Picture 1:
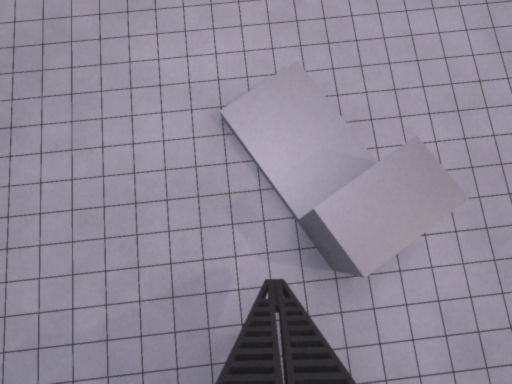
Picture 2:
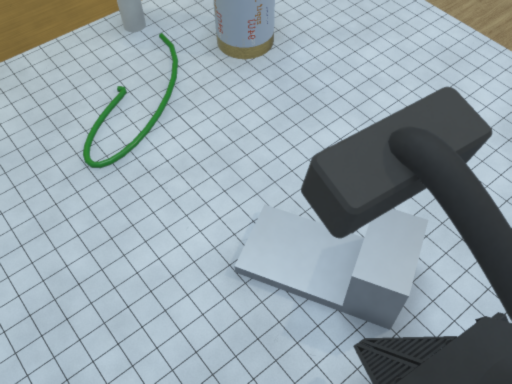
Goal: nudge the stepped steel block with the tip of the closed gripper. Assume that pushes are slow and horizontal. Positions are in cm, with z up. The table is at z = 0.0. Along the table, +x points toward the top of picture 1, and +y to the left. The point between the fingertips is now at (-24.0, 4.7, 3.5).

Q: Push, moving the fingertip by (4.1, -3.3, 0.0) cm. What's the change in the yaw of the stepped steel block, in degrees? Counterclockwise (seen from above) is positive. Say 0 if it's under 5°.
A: 0

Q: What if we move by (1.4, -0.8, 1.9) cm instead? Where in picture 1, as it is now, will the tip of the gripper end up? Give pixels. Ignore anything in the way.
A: (295, 254)

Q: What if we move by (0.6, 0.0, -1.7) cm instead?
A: (272, 269)

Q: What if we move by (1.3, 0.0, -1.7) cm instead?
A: (272, 255)
